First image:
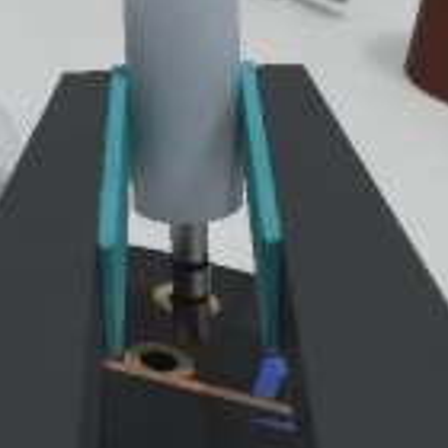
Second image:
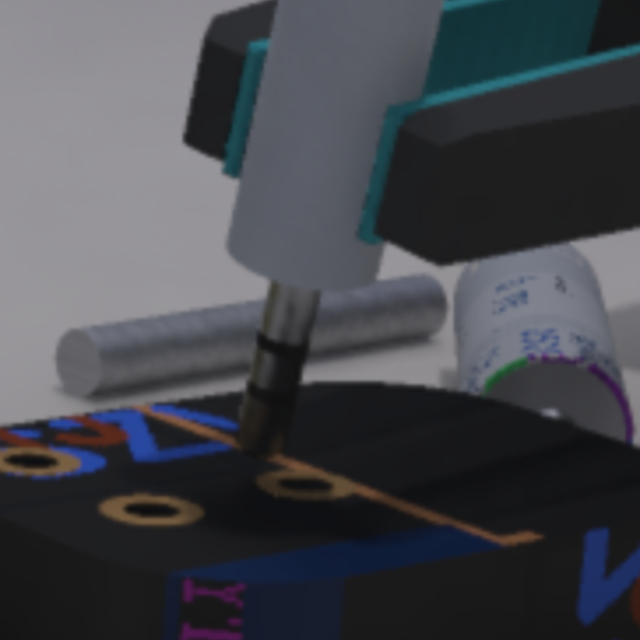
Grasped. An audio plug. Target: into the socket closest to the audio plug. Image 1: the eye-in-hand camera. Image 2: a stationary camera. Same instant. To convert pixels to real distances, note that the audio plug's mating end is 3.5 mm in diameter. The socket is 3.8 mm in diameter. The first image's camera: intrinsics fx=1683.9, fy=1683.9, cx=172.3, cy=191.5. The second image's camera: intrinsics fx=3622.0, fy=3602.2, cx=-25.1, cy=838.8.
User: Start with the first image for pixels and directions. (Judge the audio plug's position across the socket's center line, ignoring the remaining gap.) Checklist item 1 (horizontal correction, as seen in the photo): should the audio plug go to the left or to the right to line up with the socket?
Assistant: Left
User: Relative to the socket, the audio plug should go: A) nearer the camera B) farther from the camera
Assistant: A
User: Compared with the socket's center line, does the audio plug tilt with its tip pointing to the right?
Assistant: yes
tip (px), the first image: (192, 338)
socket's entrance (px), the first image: (159, 361)
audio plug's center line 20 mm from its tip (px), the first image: (185, 141)
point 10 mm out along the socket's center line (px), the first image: (177, 269)
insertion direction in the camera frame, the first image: [-0.17, 0.89, 0.42]
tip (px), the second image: (258, 450)
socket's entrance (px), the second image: (305, 485)
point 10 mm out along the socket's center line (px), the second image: (317, 339)
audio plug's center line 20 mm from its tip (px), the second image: (321, 172)
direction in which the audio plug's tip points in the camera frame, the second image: [-0.16, 0.84, 0.52]
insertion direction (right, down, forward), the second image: [-0.04, 0.93, 0.37]
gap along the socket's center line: 2 mm
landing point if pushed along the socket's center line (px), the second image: (256, 480)
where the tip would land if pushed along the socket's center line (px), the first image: (189, 357)
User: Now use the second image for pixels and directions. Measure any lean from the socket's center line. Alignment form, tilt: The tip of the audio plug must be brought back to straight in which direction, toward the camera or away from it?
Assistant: The tip must be brought back 9° toward the camera.
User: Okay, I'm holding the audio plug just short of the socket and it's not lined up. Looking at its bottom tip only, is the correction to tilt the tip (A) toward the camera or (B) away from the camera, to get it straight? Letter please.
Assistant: A
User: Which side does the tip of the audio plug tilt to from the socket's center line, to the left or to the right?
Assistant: left
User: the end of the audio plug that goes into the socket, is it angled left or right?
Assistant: left
